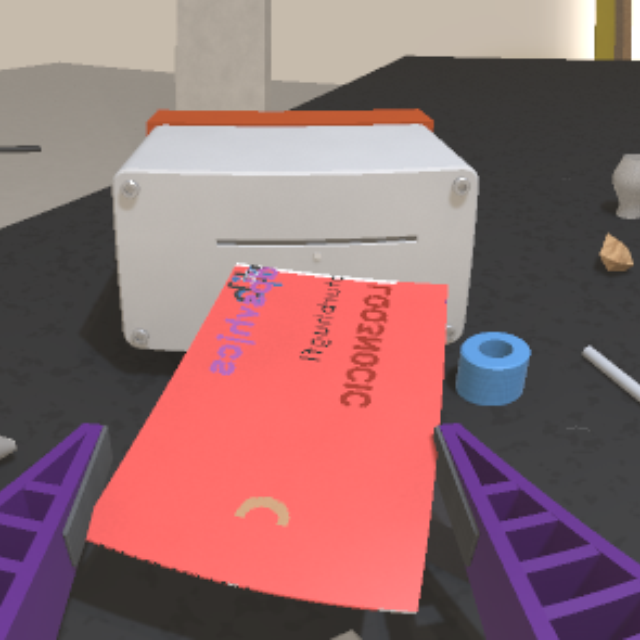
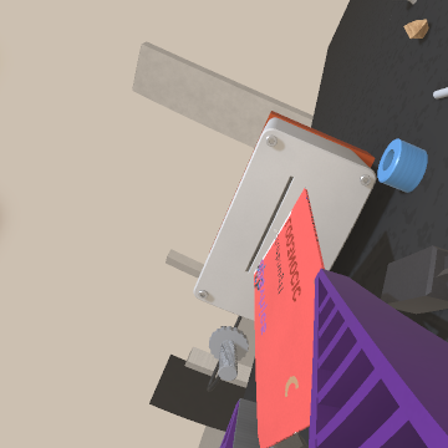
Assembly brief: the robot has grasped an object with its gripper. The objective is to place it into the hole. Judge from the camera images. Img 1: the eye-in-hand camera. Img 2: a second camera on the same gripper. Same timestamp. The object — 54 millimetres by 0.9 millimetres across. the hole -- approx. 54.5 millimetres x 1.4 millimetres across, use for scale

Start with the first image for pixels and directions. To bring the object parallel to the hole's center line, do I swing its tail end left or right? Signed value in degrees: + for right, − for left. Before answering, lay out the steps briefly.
Leading end at [340, 276]
50 mm back along its center line: [293, 427]
If it were straight, that would be at [368, 394]
The difference has a component of 81.4 px left
At about 5.49 px/mm, that's 81.4 / 5.49 = 14.8 mm
Its tail end leans asin(14.8 / 50) = 17° that way, so its leading end points right
So: 17
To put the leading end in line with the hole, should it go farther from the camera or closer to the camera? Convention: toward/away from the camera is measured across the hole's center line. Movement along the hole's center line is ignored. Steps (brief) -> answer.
The first image: leading end at [340, 276], hole at [317, 242]
The second image: leading end at [278, 234], hole at [268, 227]
Let g be the gap along the axis, d the offset away from the first image's camera, and s the offset to the right in the first image
s ≈ 3.8 mm
In the first image it looks 9.7 mm out along the axis: 0.41 g + 0.91 d - 0.02 s = 9.7
In the second image it looks 4.5 mm across the axis (right is positive): 1.0 d + 0.08 s = 4.5
Solving: g = 14.5 mm, d = 4.2 mm
So: closer
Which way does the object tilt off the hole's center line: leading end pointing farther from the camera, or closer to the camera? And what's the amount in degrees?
8° closer
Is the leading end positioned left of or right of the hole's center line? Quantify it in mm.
3.8 mm right
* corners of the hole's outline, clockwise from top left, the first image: [220, 240], [413, 236], [413, 241], [220, 245]
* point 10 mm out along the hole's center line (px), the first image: [320, 258]
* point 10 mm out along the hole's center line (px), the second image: [267, 235]
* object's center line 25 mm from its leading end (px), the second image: [281, 277]
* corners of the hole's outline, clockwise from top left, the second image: [289, 178], [292, 179], [248, 271], [246, 270]
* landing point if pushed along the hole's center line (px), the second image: [278, 222]
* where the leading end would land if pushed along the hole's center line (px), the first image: [334, 253]
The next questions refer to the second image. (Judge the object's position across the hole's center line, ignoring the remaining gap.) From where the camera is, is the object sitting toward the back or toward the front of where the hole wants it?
front
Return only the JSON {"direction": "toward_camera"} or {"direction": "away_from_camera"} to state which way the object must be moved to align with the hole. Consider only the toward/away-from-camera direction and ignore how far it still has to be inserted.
{"direction": "away_from_camera"}
